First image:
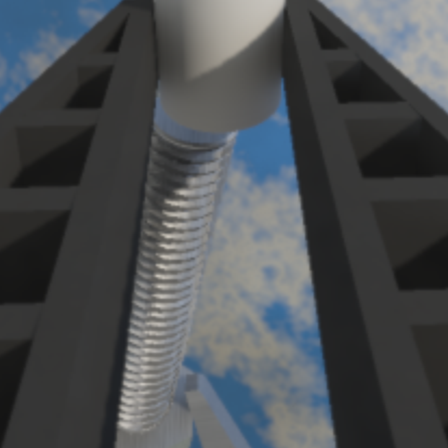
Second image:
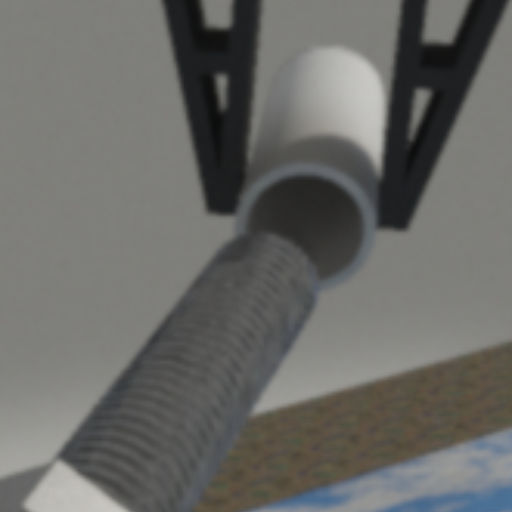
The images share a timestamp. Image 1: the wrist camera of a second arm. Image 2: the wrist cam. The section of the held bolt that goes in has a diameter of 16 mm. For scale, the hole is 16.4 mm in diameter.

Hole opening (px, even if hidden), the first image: [220, 94]
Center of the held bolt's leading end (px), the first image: [194, 115]
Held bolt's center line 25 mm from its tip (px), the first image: [172, 222]
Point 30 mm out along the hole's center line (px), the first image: [222, 233]
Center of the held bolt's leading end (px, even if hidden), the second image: [264, 283]
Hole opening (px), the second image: [304, 229]
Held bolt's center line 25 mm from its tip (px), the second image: [210, 360]
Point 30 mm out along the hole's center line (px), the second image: [290, 320]
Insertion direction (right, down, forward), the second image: [0.20, -0.48, 0.85]
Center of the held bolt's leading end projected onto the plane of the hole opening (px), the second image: [268, 260]
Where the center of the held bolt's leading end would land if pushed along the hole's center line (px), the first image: [193, 77]
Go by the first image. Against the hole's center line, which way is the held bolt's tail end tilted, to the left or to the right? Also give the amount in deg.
10.9° left
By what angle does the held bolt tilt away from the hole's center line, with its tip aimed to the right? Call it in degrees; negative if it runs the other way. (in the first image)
10.9
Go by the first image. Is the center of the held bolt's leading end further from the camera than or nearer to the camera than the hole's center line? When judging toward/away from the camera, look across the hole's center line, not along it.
Further
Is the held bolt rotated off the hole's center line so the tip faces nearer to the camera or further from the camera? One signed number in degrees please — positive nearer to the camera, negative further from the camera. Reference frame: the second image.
1.5
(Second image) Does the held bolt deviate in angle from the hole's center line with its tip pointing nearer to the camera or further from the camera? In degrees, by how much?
1.5° nearer
